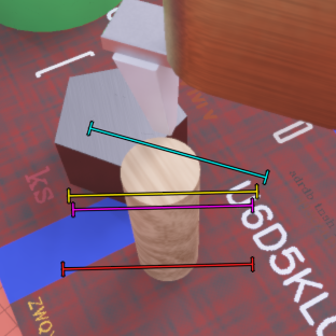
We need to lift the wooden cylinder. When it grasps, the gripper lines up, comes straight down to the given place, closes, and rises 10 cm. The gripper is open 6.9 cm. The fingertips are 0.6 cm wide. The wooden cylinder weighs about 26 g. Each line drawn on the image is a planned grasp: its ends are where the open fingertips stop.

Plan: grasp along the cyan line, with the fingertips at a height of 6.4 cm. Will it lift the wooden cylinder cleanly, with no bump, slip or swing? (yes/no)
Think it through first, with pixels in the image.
Open fingertips: (90, 128) and (266, 177)
Way in: clear.
The fingers overlap it by 0.9 cm from their tips.
They meet a corner or a slope.
That's too steep for friction to hold.
Answer: no
